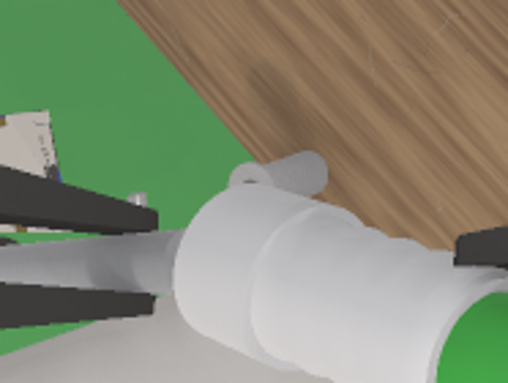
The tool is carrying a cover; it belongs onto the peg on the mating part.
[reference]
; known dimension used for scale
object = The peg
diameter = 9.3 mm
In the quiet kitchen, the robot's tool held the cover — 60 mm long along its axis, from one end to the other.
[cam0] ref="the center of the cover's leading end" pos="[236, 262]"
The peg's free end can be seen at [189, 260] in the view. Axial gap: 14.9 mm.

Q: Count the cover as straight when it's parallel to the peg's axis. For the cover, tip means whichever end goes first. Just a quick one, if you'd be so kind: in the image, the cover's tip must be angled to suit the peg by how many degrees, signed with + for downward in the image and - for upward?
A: +16.1°
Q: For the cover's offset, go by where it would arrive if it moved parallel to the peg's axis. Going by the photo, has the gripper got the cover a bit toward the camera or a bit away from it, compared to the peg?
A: A bit toward the camera, 4.5 mm.
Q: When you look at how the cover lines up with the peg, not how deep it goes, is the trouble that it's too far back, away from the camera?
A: No
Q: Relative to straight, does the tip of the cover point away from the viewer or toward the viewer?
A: away
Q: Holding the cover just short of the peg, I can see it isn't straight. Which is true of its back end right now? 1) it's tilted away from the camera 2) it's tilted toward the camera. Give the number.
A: 2
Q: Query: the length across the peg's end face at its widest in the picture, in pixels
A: 64 px
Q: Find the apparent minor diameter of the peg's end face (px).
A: 49 px
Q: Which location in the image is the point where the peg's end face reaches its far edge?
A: [213, 259]
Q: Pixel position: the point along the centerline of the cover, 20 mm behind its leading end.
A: [343, 302]
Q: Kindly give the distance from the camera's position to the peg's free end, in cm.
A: 18.8 cm
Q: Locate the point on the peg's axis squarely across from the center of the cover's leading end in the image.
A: [261, 256]
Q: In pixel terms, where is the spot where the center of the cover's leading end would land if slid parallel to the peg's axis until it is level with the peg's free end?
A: [165, 266]
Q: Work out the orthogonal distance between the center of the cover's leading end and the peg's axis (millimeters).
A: 4.5 mm
